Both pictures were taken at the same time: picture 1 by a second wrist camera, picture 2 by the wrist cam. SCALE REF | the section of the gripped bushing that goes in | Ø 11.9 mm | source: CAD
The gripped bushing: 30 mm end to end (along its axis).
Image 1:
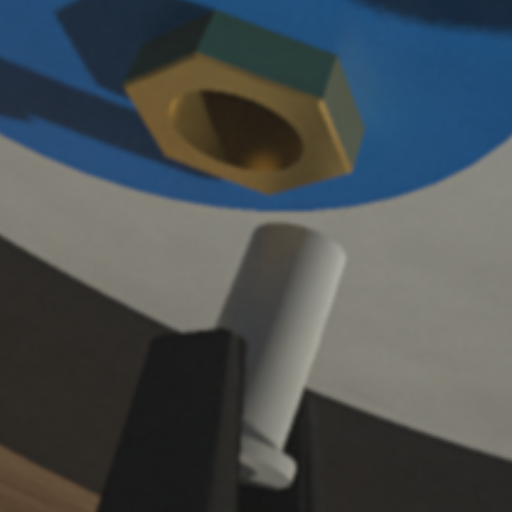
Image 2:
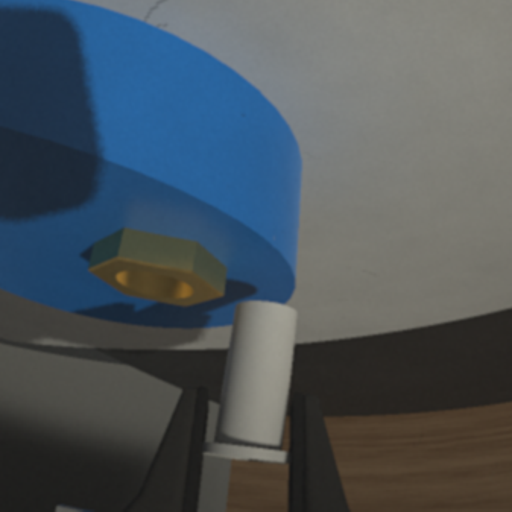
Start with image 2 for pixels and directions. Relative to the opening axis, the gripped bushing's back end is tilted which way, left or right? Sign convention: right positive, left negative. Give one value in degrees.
-2
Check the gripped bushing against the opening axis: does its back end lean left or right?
left
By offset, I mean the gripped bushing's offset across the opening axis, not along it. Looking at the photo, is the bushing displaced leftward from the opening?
No
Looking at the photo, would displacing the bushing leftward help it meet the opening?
Yes
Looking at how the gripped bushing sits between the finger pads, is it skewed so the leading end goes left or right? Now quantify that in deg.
4° right
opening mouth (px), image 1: (235, 132)
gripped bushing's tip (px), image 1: (298, 247)
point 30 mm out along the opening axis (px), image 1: (134, 372)
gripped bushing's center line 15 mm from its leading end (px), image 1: (260, 350)
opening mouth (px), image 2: (154, 285)
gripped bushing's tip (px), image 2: (266, 310)
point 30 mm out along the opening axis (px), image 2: (128, 430)
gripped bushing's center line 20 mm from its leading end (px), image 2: (252, 408)
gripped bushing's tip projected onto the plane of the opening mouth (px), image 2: (267, 299)
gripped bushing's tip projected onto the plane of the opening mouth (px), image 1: (303, 232)
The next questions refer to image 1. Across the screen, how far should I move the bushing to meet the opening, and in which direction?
11.3 mm to the left
